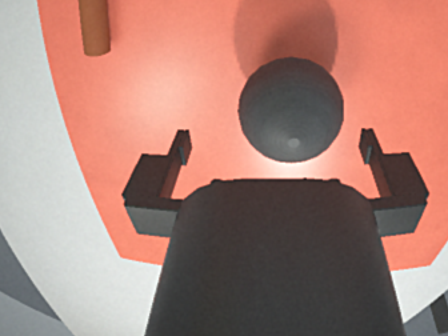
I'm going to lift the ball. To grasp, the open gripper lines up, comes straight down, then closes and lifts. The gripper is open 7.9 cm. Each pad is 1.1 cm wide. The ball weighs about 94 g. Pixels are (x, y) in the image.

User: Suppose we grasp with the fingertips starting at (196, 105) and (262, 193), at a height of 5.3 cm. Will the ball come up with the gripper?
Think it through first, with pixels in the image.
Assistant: Way in: clear.
Between the pads: nothing. They close 0.9 cm to the side of it.
Answer: No.
